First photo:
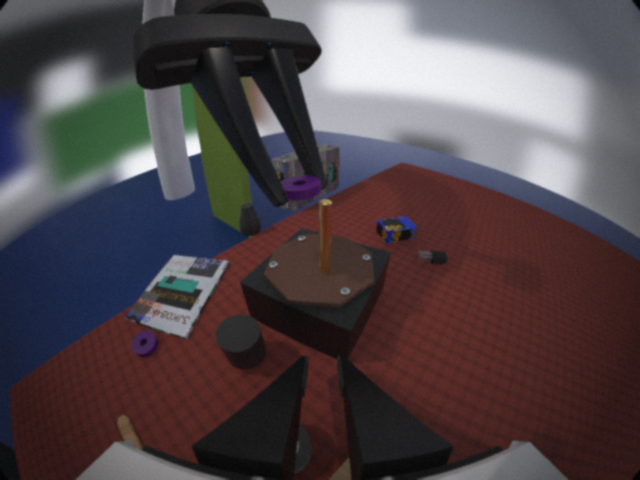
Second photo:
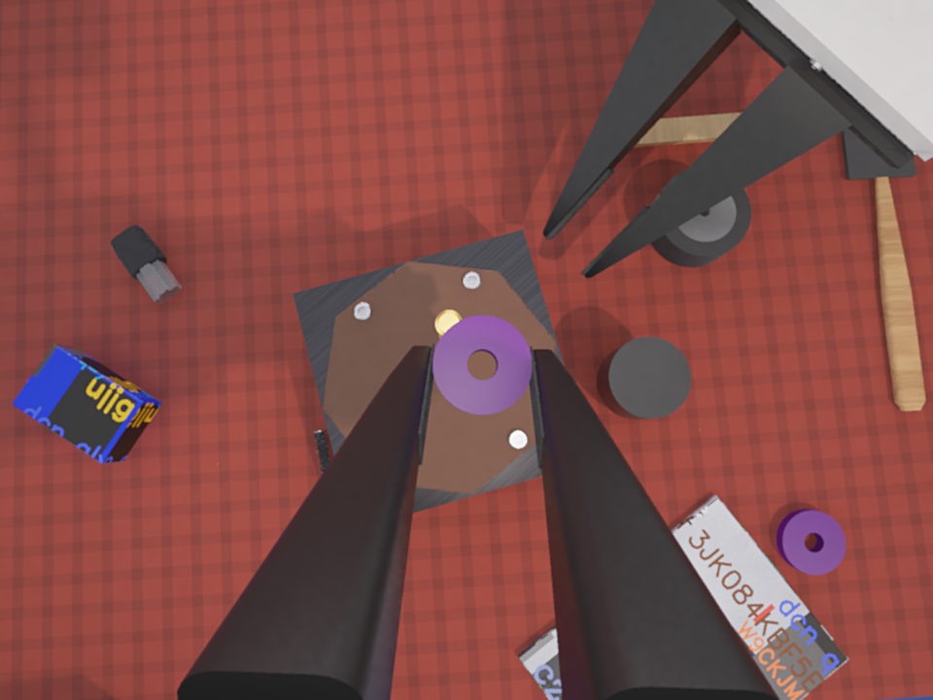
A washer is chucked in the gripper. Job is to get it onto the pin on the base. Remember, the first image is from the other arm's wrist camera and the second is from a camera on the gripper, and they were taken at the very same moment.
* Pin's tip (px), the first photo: (325, 201)
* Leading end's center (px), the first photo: (300, 191)
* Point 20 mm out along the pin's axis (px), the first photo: (325, 170)
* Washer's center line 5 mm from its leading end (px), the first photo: (299, 184)
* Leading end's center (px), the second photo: (481, 366)
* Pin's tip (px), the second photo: (448, 322)
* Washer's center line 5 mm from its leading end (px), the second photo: (482, 364)
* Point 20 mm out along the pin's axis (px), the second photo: (445, 310)
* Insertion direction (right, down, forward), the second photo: [0.01, 0.12, 0.99]
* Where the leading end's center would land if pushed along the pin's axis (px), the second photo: (481, 368)
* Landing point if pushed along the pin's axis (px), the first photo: (300, 199)
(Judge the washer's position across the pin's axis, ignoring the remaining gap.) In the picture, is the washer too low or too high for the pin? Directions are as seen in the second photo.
It's too low in the picture.
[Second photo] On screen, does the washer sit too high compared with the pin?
No
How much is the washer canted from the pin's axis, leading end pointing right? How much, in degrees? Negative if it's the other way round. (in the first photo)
3.1
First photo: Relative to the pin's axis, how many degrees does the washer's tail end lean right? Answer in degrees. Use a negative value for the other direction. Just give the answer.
-3.1
